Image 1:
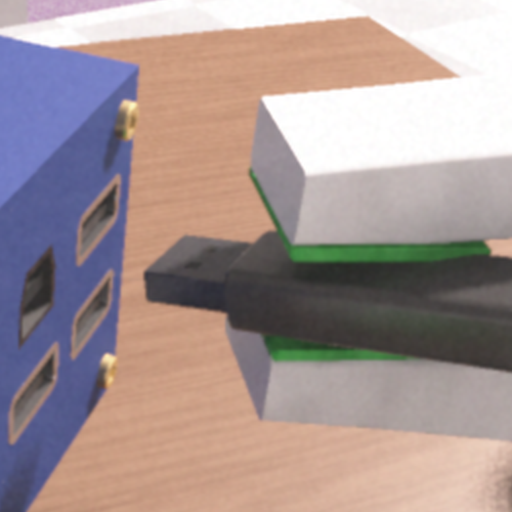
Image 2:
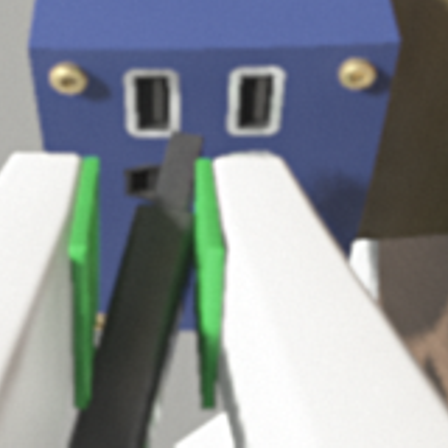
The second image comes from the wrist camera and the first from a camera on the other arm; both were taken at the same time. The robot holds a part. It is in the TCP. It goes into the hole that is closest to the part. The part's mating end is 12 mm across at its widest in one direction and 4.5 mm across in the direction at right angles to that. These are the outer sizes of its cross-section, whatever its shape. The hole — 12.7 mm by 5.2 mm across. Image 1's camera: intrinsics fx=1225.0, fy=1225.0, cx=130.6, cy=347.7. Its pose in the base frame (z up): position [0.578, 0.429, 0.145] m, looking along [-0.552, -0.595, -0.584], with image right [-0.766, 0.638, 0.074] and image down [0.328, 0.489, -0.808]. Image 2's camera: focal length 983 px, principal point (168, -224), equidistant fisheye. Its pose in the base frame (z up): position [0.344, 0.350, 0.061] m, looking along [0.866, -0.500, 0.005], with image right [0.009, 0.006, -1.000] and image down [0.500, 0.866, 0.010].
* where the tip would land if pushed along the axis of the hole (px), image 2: (185, 102)
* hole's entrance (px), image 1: (98, 219)
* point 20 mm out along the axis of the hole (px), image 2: (150, 215)
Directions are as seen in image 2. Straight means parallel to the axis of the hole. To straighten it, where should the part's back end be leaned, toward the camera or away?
It should be leaned toward the camera.
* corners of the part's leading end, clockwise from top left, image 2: (171, 129), (204, 135), (201, 176), (170, 170)
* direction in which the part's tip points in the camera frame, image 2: [0.22, -0.61, 0.76]
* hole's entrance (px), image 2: (152, 104)
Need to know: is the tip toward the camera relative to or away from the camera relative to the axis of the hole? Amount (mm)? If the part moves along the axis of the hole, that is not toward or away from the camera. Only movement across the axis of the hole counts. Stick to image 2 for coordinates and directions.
0.3 mm toward
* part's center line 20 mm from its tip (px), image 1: (307, 286)
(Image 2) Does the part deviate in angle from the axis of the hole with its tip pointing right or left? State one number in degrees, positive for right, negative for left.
13
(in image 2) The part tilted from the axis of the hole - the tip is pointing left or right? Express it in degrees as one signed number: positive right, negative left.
13
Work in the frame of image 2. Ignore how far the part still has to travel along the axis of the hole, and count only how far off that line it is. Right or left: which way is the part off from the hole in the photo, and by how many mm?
Right, 4.9 mm
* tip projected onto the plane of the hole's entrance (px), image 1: (97, 249)
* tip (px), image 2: (186, 153)
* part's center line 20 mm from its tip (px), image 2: (154, 281)
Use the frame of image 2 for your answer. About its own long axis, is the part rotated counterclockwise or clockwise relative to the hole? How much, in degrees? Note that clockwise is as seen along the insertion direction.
2° clockwise
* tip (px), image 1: (165, 267)
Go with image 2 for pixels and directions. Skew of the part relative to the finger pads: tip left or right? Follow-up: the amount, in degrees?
12° right
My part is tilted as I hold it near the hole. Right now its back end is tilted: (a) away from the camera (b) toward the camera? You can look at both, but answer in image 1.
b
